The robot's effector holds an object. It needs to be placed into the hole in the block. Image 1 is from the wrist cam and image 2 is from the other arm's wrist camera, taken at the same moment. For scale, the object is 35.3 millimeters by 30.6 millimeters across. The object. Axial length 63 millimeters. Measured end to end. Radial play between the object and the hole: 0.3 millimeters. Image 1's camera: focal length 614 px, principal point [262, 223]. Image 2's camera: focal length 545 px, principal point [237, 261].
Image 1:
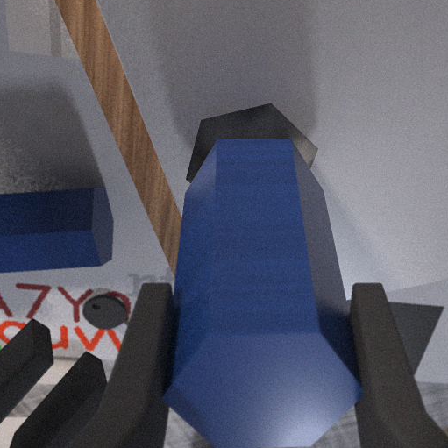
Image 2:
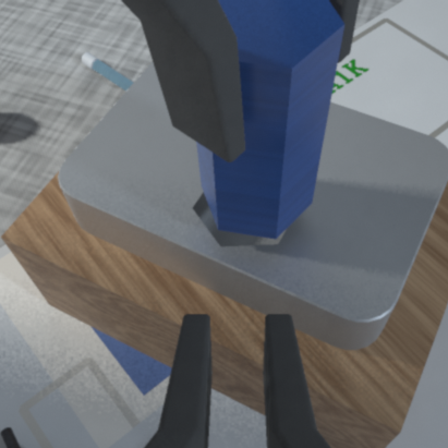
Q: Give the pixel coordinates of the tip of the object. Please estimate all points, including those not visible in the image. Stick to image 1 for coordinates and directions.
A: [254, 191]
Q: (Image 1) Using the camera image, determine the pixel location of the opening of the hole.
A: [251, 164]
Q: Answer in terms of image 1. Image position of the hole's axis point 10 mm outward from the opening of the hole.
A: [252, 184]
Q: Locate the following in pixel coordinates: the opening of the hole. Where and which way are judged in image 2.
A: [246, 205]
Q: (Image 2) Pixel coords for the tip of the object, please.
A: [256, 194]
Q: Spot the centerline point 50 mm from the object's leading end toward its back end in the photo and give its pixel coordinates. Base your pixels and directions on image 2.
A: [260, 64]
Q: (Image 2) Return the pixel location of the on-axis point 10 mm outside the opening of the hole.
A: [246, 186]
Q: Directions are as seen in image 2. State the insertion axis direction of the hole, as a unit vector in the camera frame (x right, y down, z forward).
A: [0.02, 0.51, 0.86]
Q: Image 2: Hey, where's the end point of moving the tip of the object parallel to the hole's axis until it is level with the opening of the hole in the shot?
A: [255, 209]
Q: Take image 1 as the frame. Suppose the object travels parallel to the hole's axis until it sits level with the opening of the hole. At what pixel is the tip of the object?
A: [253, 175]
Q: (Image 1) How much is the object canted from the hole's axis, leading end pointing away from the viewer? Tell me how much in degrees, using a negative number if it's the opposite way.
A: -1
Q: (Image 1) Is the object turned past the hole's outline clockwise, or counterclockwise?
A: clockwise
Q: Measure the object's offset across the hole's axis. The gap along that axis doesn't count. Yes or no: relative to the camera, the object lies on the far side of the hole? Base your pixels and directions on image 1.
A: Yes
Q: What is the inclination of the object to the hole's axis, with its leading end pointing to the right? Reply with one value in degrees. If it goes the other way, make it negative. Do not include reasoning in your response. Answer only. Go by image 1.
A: 0
